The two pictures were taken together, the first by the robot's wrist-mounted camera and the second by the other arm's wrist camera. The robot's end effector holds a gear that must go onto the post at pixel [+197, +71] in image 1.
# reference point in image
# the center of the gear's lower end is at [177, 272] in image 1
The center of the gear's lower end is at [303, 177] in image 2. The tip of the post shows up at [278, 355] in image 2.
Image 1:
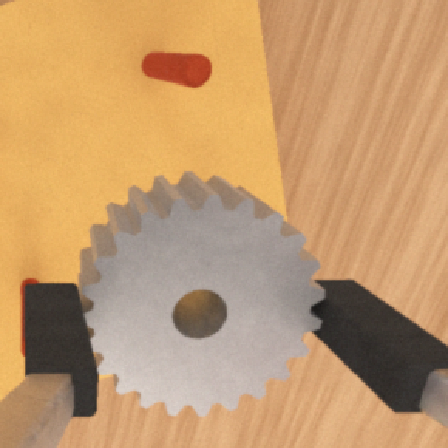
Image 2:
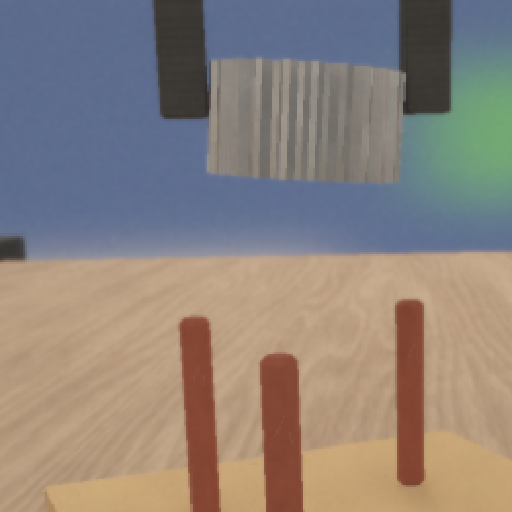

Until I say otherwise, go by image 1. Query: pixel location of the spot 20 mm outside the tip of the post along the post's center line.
[228, 75]

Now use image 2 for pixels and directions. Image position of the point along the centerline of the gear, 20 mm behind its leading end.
[307, 70]

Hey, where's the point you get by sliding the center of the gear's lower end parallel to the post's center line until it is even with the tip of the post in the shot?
[308, 324]

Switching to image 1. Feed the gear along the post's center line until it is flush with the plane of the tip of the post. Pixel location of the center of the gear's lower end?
[147, 229]

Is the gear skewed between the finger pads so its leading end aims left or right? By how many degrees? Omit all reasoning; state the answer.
right, 4°

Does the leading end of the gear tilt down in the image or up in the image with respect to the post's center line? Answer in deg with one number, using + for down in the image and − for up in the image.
2

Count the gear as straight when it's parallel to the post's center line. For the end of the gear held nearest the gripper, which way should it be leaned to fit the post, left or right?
right

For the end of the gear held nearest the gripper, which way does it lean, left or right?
left

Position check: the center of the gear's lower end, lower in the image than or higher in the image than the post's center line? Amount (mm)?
lower, 34 mm

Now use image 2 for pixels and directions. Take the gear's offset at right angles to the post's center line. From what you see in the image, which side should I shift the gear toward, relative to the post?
The left

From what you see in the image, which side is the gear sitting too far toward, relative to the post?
The right
